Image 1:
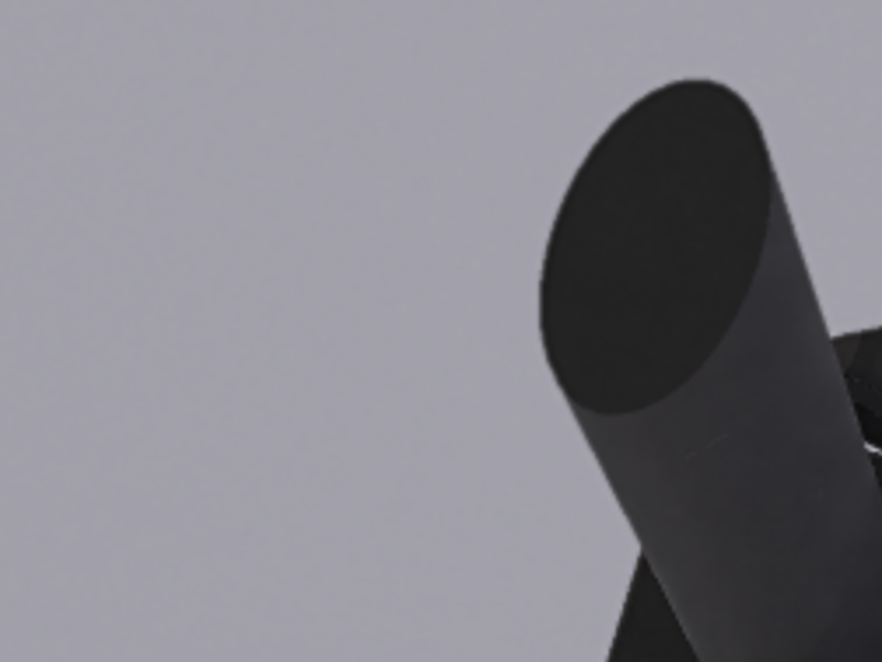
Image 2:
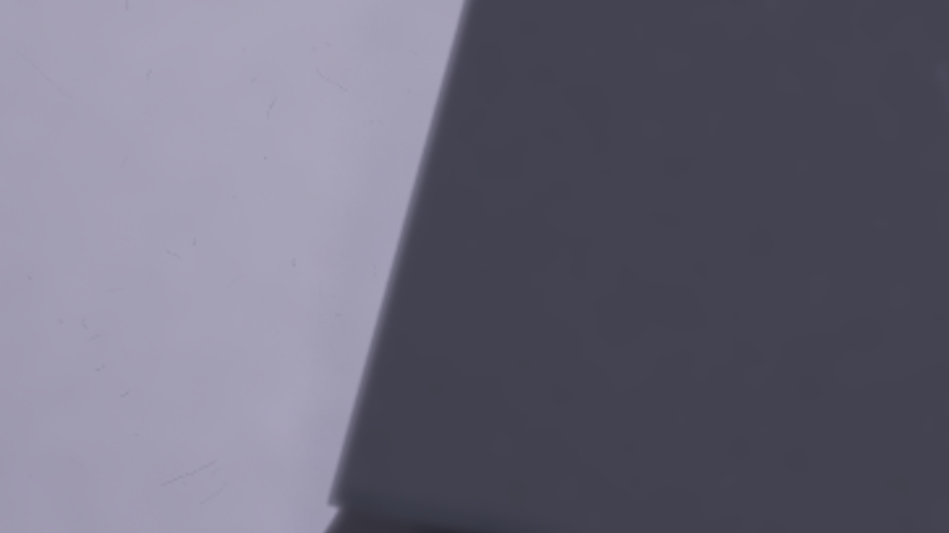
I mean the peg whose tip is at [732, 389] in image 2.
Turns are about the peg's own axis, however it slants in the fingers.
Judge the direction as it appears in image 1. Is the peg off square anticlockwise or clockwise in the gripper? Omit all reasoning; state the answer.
anticlockwise

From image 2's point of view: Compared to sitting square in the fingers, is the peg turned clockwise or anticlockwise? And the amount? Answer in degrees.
clockwise, 9 degrees

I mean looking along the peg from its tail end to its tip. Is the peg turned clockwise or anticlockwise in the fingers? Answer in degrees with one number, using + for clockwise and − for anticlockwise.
9
